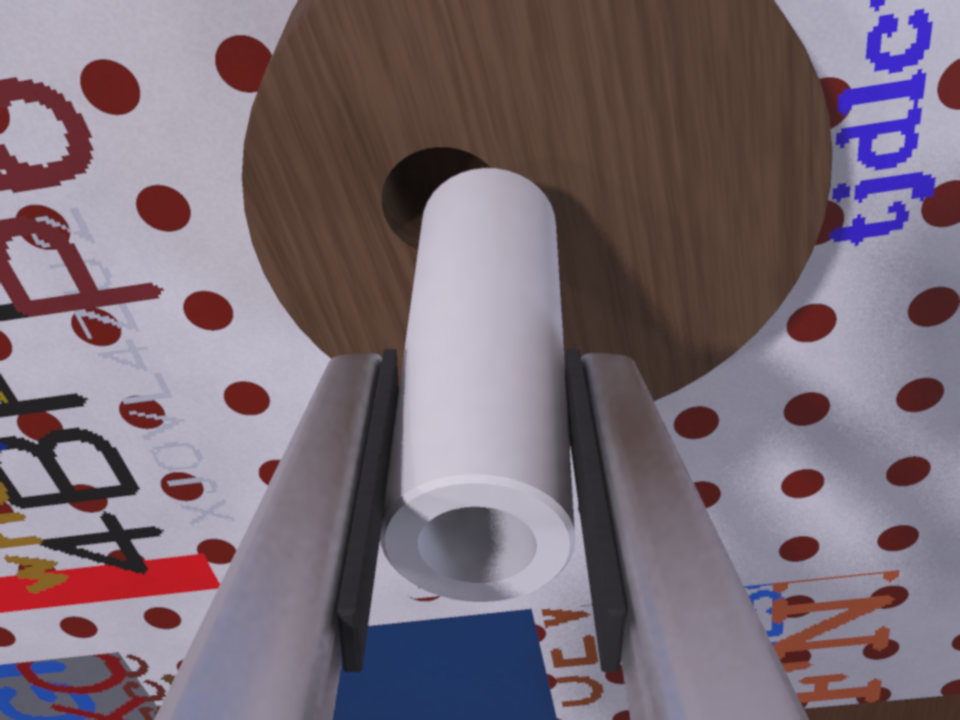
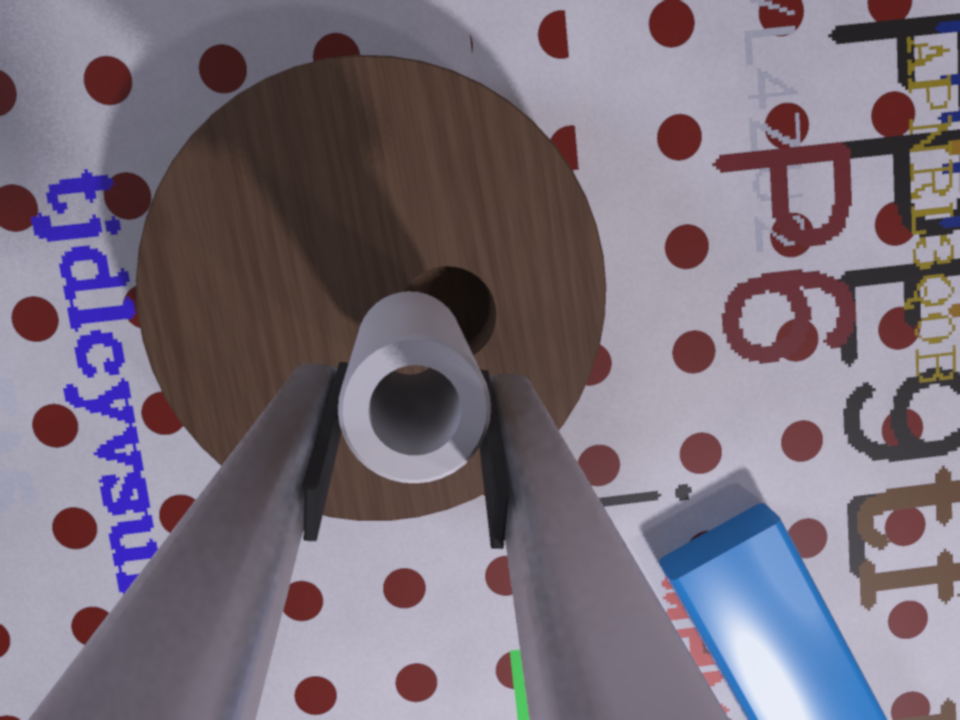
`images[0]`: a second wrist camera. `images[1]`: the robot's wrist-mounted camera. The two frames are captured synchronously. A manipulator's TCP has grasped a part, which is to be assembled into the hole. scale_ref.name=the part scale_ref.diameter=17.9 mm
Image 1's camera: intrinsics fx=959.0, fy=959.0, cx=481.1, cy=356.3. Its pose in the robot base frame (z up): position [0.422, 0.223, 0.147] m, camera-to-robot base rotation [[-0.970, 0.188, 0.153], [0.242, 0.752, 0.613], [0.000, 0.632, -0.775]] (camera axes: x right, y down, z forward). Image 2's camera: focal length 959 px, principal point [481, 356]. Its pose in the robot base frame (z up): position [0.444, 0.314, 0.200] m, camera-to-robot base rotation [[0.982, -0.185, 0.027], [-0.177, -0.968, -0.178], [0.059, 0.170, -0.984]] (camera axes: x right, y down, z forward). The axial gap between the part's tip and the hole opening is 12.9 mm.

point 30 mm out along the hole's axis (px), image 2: [452, 339]
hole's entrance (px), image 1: [443, 203]
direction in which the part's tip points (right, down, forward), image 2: [-0.09, -0.16, 0.98]
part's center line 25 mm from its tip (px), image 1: [484, 345]
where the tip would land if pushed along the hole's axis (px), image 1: [488, 180]
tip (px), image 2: [409, 343]
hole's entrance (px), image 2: [447, 315]

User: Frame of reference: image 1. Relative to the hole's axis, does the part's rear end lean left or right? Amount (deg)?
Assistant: 1° left
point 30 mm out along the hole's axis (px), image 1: [435, 326]

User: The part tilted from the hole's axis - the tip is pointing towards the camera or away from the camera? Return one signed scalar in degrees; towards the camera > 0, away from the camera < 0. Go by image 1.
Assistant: +1

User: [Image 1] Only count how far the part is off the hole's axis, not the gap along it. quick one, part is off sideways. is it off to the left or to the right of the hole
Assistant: to the right

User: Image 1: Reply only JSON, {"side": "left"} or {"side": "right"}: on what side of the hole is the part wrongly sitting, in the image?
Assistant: {"side": "right"}
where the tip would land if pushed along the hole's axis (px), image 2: [410, 332]

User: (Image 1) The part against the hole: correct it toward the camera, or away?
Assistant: away
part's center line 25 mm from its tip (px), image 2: [411, 368]
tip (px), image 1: [488, 227]
